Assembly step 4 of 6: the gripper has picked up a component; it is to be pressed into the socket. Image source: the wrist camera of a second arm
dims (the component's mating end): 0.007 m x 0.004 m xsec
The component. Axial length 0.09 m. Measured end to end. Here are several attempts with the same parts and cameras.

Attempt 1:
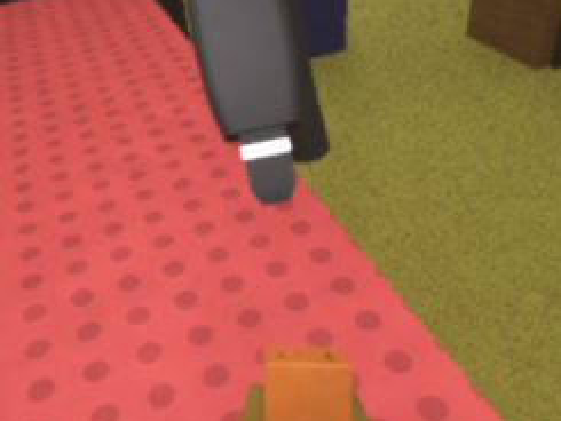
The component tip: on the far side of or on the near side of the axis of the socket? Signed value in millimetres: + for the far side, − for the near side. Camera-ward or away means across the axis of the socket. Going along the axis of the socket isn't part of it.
4.6
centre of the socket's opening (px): (305, 354)

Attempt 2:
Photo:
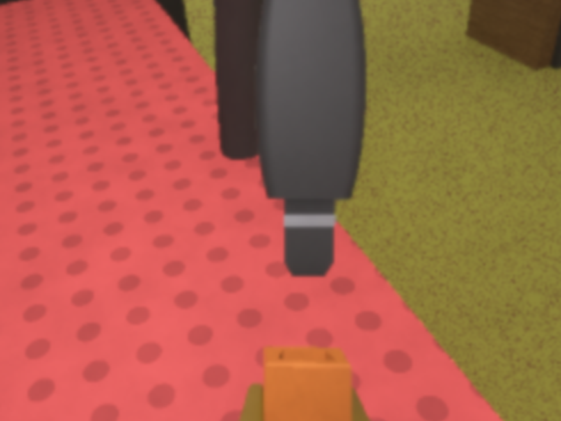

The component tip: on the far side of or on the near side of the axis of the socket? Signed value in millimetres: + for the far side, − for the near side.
0.2
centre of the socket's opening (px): (305, 354)

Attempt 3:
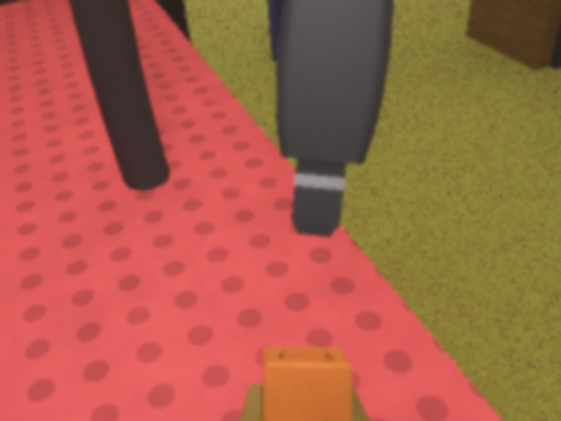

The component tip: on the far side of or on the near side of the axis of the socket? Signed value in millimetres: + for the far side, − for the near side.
3.0
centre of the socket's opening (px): (305, 354)

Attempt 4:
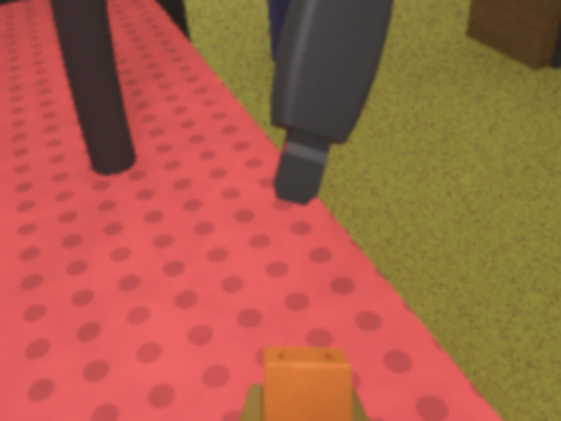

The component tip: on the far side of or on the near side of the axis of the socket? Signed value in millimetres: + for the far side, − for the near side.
8.5
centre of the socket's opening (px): (305, 354)

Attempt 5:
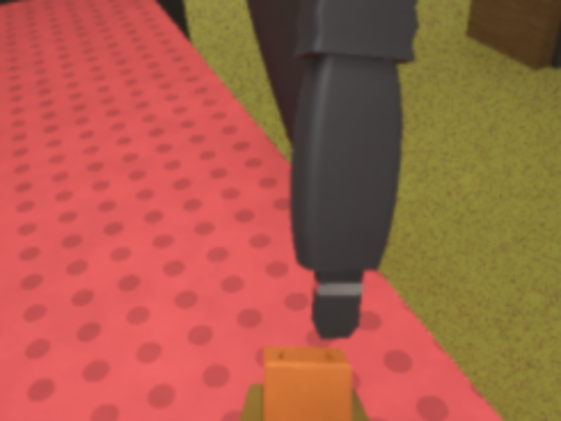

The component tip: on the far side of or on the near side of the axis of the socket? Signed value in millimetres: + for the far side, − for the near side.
6.6
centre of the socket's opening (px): (305, 354)

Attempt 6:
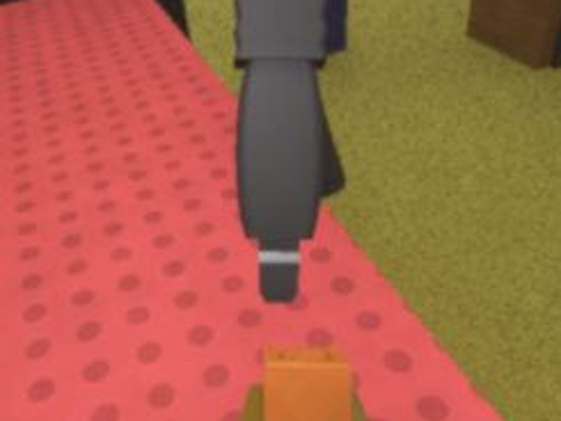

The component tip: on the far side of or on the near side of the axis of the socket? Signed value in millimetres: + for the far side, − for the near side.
17.8
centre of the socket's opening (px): (305, 354)

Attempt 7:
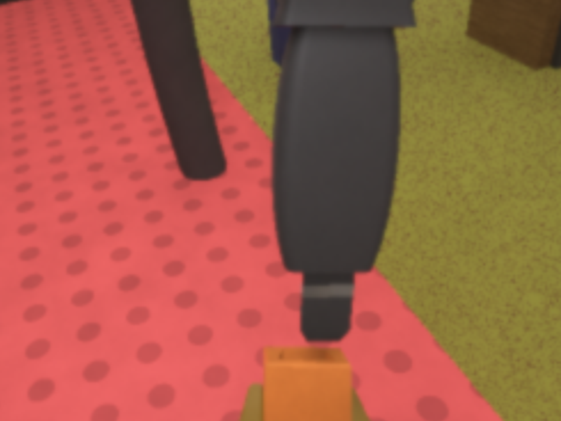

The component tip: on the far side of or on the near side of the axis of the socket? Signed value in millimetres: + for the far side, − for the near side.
-1.6
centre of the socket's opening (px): (305, 354)

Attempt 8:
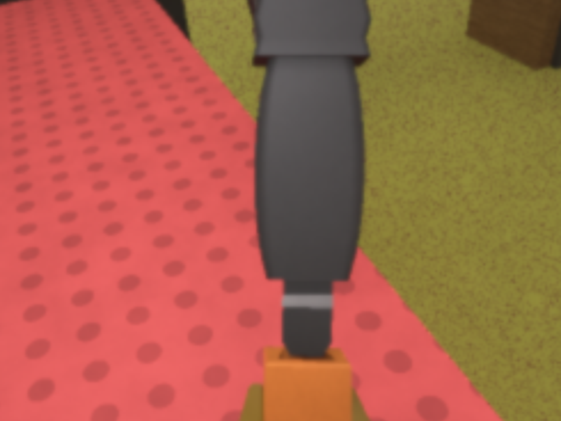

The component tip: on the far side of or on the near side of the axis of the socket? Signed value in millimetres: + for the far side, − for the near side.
0.0
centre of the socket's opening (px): (305, 354)
